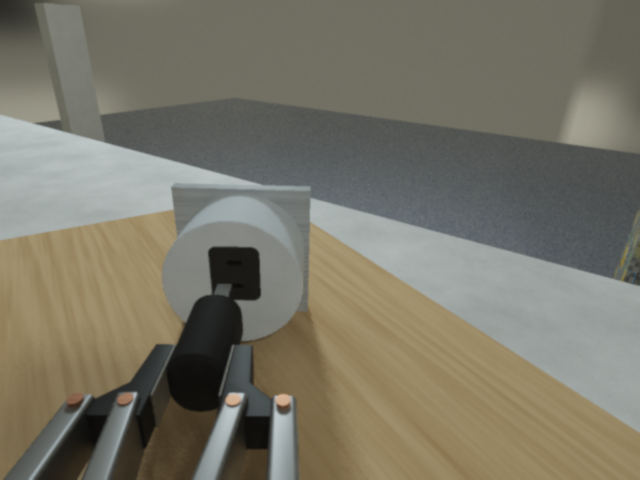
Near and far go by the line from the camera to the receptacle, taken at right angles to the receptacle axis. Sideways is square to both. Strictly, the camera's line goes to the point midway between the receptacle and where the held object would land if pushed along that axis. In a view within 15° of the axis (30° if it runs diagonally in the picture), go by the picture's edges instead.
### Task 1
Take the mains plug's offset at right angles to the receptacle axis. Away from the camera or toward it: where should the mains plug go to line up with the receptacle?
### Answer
Toward it

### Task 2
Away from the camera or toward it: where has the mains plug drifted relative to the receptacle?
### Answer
Away from it

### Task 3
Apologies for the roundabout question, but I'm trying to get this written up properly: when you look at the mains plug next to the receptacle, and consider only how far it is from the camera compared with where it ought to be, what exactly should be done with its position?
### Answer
Move it closer to the camera

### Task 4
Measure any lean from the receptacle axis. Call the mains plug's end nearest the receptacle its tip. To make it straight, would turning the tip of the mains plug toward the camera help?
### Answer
No

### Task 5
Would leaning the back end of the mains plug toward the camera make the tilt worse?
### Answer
No
